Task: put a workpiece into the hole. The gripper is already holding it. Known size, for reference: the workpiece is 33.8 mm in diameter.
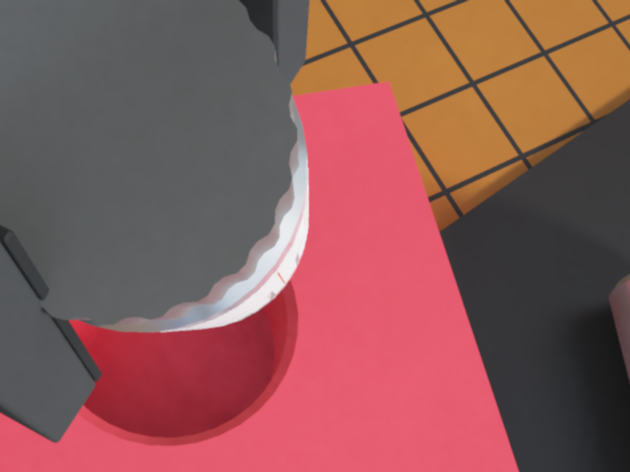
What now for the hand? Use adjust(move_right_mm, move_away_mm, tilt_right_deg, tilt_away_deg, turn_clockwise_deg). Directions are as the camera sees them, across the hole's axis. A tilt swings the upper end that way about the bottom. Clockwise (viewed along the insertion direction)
adjust(-4.6, -7.4, 9, 18, 0)
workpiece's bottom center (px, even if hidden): [200, 220]
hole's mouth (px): [169, 315]
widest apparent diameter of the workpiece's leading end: 189 px
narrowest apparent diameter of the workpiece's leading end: 186 px
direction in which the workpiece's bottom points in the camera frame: [0.03, 0.05, 1.00]
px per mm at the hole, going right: 5.6
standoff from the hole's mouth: 25.7 mm
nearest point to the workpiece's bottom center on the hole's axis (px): [169, 263]
